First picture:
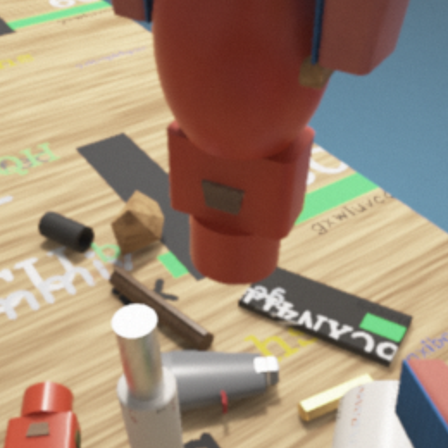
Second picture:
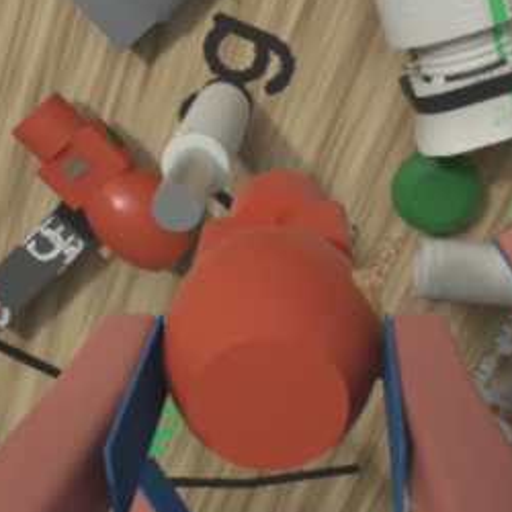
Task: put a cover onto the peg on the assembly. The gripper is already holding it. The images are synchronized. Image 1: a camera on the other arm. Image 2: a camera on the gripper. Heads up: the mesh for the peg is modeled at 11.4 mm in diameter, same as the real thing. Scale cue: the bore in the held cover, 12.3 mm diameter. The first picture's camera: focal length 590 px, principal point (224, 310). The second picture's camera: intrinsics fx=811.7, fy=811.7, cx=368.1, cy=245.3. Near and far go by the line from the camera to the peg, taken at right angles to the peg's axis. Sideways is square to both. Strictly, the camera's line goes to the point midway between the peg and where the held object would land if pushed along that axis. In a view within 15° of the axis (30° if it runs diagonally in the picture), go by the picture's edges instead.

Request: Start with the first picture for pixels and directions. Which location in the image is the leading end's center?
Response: (235, 255)

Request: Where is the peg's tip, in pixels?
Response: (134, 320)

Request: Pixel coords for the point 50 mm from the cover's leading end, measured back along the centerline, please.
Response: (245, 19)

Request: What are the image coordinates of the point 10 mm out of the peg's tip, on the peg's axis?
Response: (129, 293)

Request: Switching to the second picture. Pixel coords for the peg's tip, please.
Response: (176, 208)

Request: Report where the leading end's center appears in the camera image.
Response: (281, 217)

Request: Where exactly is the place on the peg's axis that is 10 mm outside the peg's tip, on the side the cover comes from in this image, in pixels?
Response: (168, 225)

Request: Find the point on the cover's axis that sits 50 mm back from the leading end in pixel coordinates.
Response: (273, 351)

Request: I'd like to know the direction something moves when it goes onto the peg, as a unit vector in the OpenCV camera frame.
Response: [-0.04, -0.41, 0.91]

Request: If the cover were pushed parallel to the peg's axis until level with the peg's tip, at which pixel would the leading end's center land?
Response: (288, 170)

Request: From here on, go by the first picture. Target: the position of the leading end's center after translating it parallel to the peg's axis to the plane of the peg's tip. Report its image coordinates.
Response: (235, 338)

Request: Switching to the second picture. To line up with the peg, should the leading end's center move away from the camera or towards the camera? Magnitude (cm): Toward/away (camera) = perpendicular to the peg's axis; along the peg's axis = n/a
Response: Away, 1.7 cm

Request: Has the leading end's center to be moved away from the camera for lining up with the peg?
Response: Yes

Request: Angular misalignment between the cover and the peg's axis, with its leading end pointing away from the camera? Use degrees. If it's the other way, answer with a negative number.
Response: 1

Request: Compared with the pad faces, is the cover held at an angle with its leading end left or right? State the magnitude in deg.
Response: Left, 2°

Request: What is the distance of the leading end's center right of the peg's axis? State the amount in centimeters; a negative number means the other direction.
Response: 2.1

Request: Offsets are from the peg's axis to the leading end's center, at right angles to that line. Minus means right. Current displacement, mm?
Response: -21 mm
